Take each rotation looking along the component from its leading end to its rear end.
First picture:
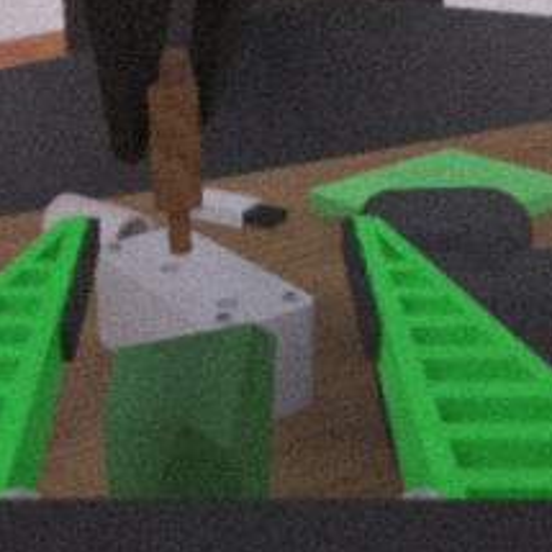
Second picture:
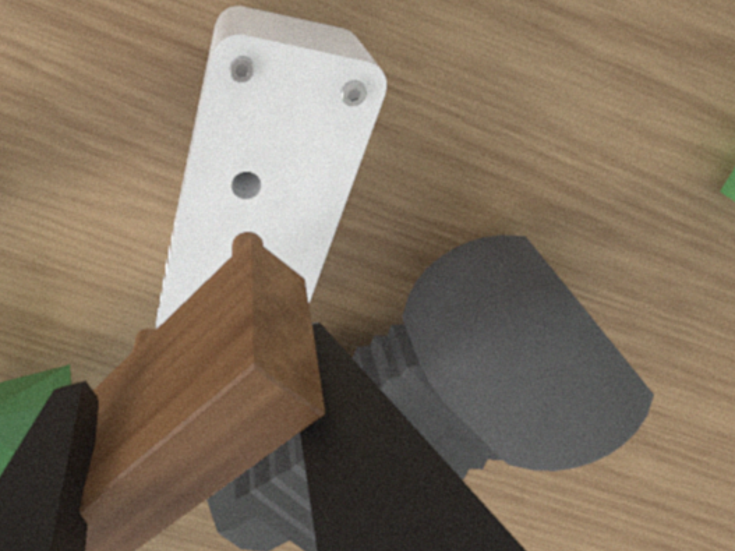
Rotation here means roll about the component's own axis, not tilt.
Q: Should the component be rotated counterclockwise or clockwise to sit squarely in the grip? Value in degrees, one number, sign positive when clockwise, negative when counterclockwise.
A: -30

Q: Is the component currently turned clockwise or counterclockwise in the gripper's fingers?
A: clockwise
